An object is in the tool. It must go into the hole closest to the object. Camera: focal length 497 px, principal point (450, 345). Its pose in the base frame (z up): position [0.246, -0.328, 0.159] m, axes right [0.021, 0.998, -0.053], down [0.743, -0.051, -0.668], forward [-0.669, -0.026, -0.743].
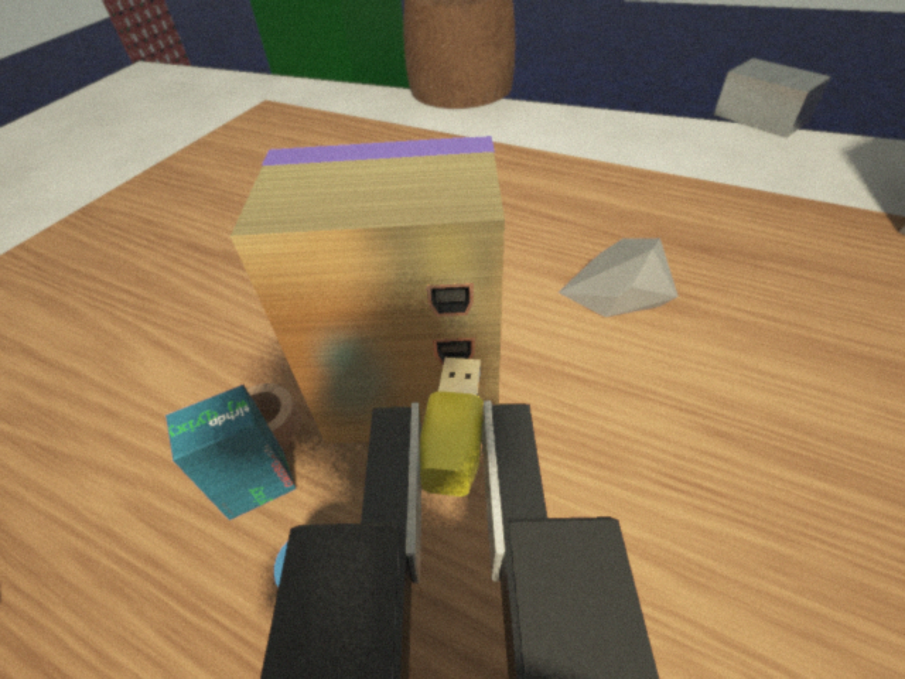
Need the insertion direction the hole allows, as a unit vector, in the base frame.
[-1.00, 0.00, 0.00]
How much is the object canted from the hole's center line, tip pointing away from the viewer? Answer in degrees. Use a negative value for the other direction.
8
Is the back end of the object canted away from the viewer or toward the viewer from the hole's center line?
Toward
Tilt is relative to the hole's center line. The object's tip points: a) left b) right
b
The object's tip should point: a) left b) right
a
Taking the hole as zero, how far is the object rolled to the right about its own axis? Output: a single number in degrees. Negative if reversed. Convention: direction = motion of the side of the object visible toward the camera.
2
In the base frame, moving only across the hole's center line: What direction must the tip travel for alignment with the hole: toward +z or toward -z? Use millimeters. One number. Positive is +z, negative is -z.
-2.6
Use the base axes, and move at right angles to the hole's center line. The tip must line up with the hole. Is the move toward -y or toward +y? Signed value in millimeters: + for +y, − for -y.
-1.8
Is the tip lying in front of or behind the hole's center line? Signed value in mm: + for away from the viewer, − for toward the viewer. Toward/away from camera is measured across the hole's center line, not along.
-2.7
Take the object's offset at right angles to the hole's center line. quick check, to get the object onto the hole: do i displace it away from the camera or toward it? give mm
away from the camera, 2.7 mm
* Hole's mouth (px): (454, 351)
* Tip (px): (462, 369)
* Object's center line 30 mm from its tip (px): (445, 480)
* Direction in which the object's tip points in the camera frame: [0.13, -0.65, 0.75]
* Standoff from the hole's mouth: 8.1 mm
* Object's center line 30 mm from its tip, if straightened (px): (468, 491)
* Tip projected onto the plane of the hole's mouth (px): (461, 344)
